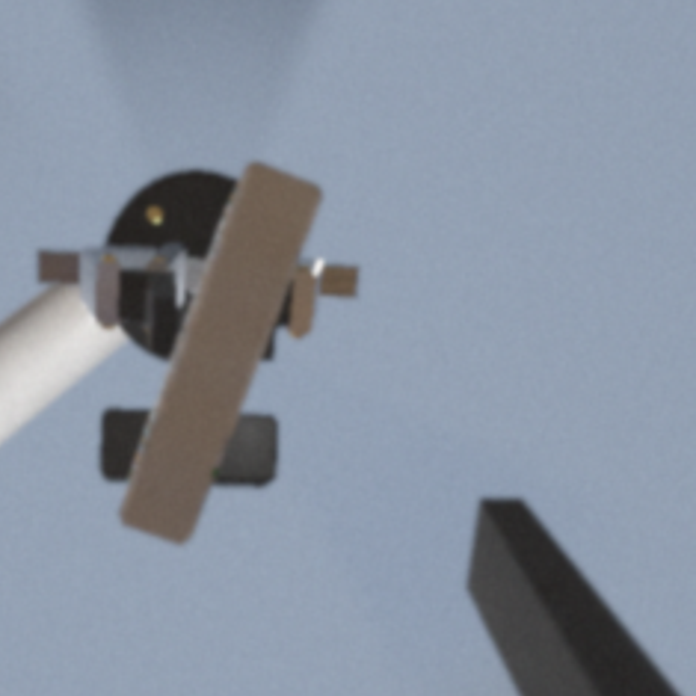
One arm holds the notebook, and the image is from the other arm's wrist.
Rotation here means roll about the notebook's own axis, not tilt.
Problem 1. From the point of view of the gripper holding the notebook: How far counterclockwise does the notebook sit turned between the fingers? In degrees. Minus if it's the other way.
18

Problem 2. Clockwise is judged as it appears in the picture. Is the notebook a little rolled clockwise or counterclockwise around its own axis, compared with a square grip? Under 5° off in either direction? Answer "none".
Clockwise

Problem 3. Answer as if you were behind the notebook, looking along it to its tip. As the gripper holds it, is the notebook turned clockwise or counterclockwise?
Counterclockwise

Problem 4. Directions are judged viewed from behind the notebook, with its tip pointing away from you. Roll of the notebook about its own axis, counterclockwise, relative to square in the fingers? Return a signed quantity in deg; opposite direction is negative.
18
